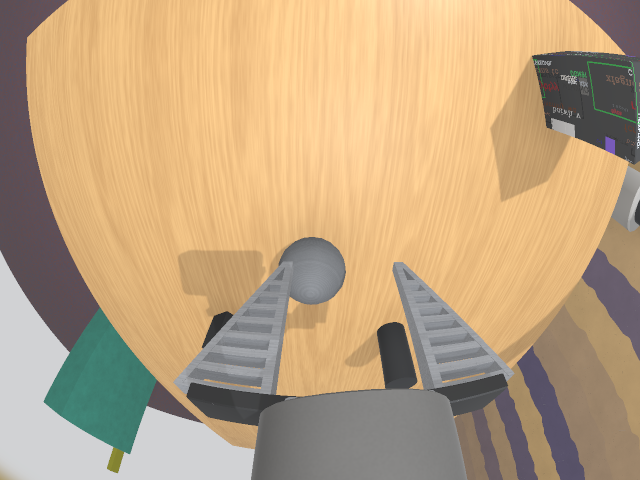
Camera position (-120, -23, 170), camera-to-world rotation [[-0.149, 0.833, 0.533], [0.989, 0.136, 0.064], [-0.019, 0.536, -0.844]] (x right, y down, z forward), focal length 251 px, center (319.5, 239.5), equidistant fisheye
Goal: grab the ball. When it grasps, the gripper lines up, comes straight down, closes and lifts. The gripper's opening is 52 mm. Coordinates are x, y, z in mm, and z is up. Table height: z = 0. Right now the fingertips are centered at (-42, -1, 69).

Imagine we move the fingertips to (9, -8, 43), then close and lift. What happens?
It slips out of the fingers as they lift.

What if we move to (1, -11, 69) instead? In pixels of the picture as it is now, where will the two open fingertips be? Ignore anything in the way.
(271, 316) and (354, 318)

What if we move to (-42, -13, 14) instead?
(284, 214) and (358, 214)

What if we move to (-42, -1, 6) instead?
(302, 211) and (373, 212)
